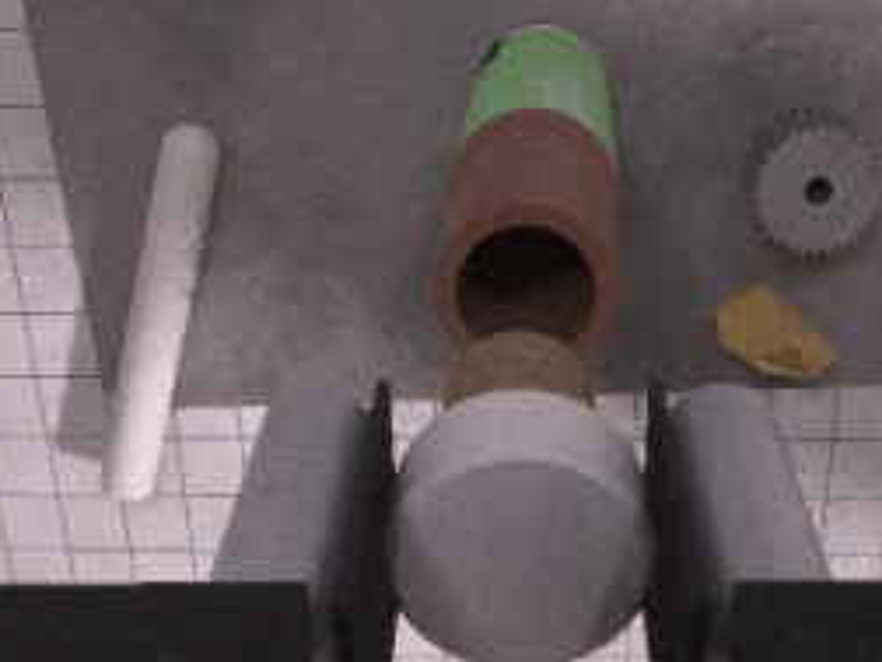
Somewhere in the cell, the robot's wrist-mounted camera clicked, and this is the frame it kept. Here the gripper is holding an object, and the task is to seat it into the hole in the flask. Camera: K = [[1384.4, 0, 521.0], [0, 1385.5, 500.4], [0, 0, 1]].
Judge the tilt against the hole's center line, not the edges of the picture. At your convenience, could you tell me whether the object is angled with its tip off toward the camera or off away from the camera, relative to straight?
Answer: Toward
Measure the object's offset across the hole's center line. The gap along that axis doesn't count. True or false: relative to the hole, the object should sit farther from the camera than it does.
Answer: False
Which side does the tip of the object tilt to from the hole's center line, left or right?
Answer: left
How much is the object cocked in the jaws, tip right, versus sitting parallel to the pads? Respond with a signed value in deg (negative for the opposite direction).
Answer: 0
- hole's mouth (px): [525, 293]
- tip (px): [519, 399]
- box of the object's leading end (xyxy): [445, 331, 593, 464]
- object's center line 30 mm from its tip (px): [520, 553]
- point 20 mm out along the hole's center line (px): [521, 355]
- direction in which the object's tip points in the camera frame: [0.00, -0.51, 0.86]
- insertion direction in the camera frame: [0.03, -0.47, 0.88]
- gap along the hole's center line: 28.1 mm
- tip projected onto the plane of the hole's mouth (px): [526, 307]
